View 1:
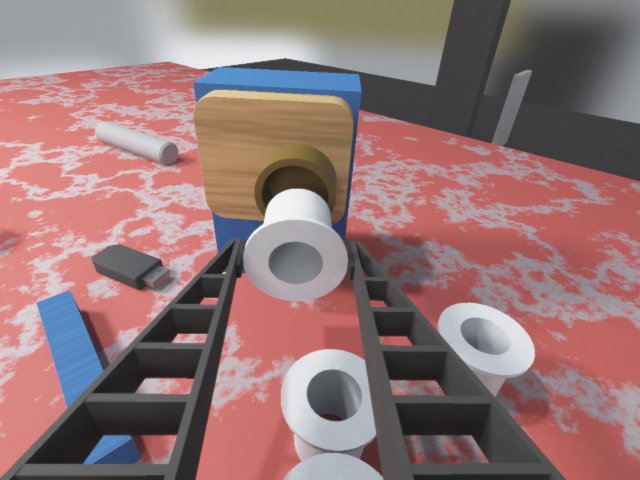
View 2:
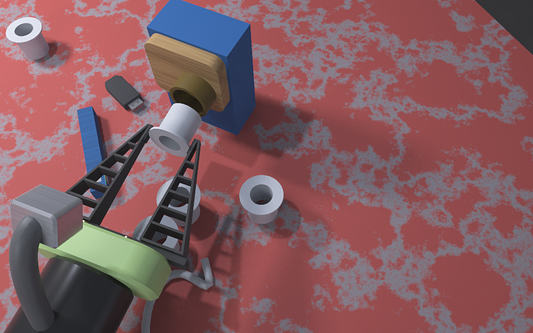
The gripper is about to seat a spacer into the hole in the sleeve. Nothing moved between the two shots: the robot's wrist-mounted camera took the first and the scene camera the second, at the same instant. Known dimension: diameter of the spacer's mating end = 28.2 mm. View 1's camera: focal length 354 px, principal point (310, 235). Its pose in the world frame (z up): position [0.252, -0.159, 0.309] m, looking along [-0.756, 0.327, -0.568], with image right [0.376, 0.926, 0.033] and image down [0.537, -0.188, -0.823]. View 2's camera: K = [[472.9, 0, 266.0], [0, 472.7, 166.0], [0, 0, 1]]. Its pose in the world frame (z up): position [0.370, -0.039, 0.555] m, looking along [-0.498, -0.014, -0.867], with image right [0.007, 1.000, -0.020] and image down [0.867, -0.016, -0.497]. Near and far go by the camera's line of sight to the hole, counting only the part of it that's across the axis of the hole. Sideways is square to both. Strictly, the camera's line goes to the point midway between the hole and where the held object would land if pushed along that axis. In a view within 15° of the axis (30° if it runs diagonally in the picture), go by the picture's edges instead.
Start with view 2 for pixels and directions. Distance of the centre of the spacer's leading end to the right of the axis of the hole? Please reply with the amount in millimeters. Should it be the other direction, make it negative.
4.9
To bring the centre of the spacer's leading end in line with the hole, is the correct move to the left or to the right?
left
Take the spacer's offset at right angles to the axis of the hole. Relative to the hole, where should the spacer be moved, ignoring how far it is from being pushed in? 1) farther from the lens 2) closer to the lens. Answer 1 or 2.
2
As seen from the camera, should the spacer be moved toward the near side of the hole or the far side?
near
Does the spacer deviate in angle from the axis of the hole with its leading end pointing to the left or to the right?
left
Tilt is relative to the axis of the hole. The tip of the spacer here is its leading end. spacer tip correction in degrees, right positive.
4
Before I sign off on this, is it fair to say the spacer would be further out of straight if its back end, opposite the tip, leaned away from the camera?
No
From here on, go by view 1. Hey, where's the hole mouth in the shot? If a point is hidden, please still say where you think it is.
(294, 197)
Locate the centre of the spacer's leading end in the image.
(298, 217)
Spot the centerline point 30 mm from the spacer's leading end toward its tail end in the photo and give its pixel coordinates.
(295, 260)
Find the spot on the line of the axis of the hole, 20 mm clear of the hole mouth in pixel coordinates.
(288, 220)
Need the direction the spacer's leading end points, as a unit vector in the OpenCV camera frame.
[0.00, -0.57, 0.82]
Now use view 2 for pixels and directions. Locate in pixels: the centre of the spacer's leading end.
(186, 114)
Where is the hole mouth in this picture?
(188, 102)
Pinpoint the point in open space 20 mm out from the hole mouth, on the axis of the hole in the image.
(175, 119)
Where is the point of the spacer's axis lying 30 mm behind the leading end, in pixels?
(170, 141)
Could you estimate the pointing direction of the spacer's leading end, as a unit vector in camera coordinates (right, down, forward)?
[0.37, -0.81, 0.45]
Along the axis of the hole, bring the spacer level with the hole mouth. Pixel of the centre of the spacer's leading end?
(191, 107)
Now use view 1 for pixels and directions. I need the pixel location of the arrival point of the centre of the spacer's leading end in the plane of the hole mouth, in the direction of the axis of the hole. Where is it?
(300, 208)
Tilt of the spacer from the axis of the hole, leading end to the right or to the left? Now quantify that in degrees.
left, 5 degrees
